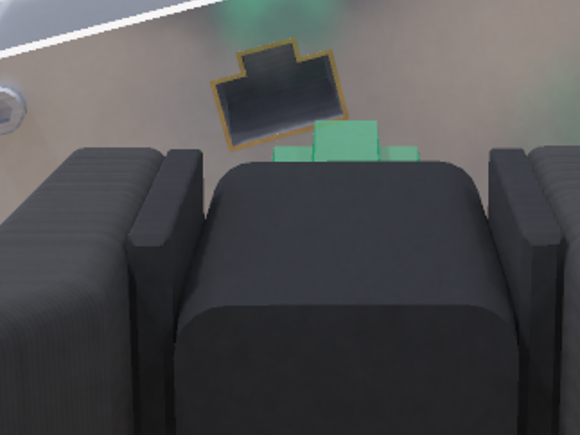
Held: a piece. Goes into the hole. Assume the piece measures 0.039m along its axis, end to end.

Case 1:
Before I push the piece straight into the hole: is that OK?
Not yet. Tilt the piece's rear end 6 deg to the right and 4 deg away from the viewer, pivoting on its leading end. Twist it 14 deg anticlockwise, as seen from its rear end. Move the piece 3.6 mm to the left. Then slide it straight in.
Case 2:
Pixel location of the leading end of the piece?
(346, 184)
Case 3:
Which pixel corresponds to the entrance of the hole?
(280, 100)
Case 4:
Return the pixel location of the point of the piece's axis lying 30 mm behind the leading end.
(346, 345)
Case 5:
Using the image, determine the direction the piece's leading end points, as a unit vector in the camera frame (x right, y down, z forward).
[-0.01, -0.20, 0.98]
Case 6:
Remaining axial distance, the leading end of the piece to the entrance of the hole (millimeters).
28.0 mm
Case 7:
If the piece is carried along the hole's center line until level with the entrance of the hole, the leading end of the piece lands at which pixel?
(312, 89)
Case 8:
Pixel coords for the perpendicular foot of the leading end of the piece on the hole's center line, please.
(304, 198)
